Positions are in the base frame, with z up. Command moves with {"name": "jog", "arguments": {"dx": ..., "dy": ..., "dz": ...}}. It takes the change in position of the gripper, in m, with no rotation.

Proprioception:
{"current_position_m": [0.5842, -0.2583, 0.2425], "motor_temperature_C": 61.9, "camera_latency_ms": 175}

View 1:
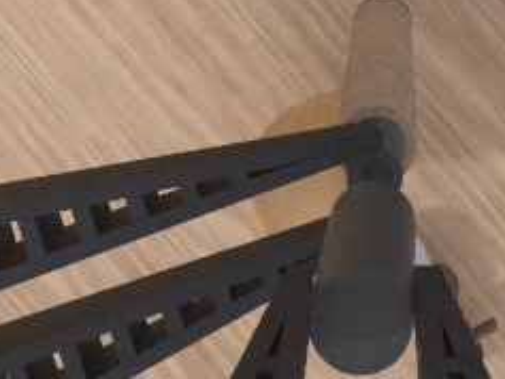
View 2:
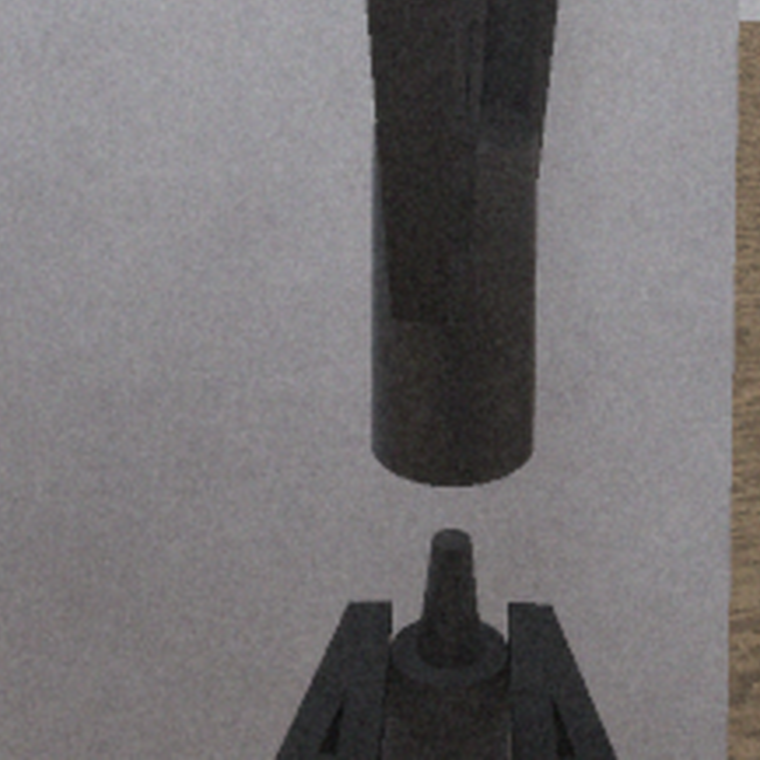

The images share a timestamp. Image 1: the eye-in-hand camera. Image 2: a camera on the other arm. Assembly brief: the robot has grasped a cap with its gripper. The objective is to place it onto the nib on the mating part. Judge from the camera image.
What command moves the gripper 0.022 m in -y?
{"name": "jog", "arguments": {"dx": 0.0000, "dy": -0.0220, "dz": 0.0000}}
